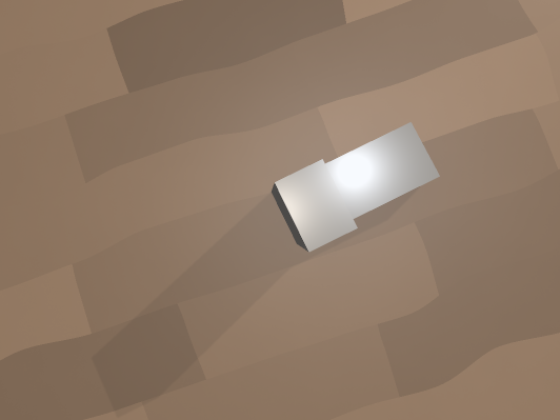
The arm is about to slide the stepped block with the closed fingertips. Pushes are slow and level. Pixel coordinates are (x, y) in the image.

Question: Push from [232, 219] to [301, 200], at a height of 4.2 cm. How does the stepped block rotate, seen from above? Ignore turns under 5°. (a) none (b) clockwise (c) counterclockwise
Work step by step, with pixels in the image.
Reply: In the image, it goes mostly right.
The center of mass is at [335, 193]. Projected to the push's height, it's at [345, 189].
The push's line passes through the center of mass.
Pushing right, through the center of mass, slides it with almost no turn.
Answer: a
